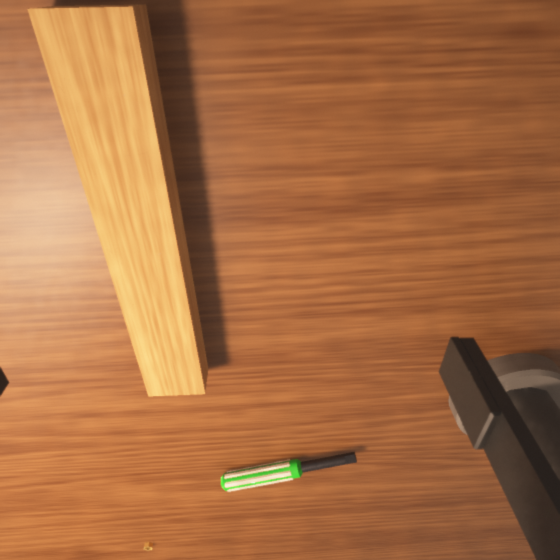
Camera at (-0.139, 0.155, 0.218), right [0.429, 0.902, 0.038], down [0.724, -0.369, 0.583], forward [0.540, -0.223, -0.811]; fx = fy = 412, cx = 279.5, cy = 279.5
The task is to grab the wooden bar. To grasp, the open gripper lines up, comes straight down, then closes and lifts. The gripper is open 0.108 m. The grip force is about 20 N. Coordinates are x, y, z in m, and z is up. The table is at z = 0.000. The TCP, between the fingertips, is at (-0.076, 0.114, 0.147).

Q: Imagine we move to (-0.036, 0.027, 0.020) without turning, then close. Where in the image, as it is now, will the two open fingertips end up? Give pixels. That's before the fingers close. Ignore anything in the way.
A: (53, 291) and (237, 288)

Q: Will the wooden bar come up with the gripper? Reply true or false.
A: true
